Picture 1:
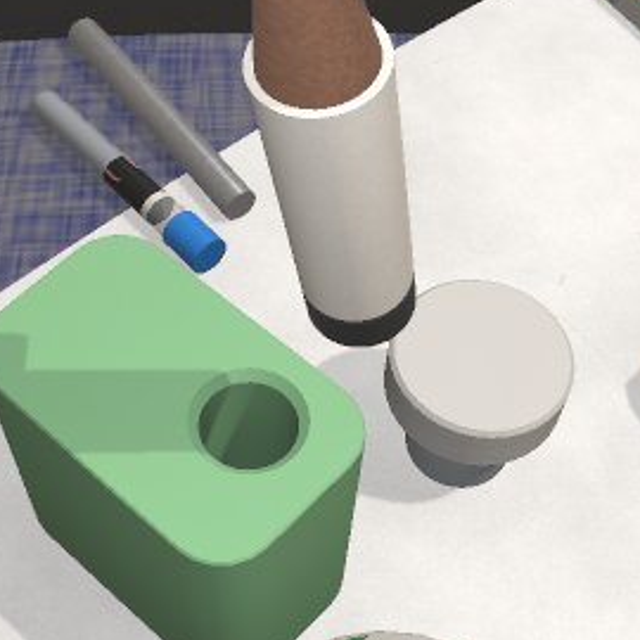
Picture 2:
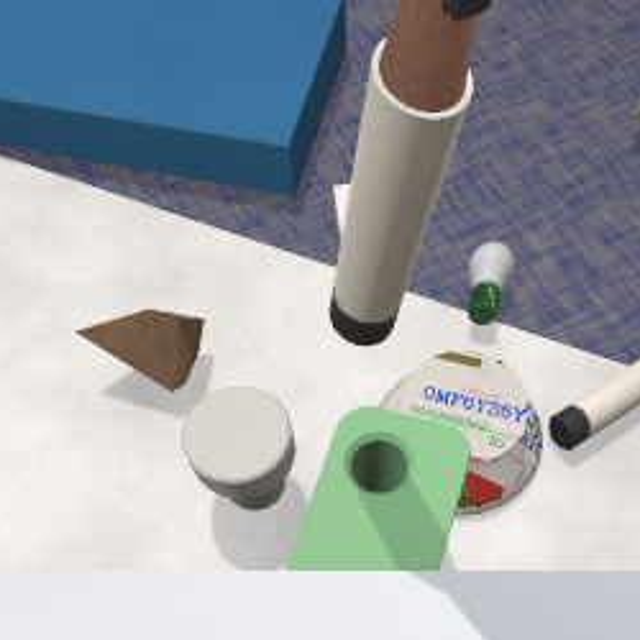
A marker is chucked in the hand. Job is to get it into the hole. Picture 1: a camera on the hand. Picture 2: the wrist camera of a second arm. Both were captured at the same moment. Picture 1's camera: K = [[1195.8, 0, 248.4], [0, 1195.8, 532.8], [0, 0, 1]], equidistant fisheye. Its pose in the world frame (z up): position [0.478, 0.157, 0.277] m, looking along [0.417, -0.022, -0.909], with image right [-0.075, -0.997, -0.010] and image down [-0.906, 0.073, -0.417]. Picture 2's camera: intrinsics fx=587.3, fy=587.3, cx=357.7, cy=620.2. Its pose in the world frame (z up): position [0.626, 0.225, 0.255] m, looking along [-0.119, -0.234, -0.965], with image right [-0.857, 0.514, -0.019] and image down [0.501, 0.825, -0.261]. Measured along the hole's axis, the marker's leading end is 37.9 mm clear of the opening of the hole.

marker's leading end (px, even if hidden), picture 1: [361, 301]
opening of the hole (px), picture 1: [248, 419]
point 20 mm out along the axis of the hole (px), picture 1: [247, 354]
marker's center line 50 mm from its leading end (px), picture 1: [321, 77]
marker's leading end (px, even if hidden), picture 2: [361, 319]
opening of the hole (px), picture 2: [379, 463]
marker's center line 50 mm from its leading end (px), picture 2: [417, 96]
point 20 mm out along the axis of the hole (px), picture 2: [380, 422]
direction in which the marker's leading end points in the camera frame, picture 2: [-0.16, 0.18, 0.97]
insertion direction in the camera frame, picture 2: [0.02, 0.26, 0.97]
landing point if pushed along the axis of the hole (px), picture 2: [363, 416]
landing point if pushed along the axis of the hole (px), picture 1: [345, 434]
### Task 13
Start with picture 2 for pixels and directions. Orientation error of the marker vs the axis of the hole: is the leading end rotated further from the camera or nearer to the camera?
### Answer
further
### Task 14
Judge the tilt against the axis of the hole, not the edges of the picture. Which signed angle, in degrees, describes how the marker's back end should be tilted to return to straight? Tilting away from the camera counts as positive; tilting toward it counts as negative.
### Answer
+5°
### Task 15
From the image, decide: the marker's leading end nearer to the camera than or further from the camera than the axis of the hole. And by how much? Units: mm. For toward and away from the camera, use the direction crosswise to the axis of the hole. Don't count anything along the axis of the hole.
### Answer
further, 15.7 mm
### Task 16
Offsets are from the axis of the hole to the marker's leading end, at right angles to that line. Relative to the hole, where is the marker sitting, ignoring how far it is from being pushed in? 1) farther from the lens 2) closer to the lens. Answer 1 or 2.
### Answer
1
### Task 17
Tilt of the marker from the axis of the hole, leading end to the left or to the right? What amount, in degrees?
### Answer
left, 11°
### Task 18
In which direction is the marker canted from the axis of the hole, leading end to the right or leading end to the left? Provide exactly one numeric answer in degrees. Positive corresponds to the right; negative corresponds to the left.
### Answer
-11
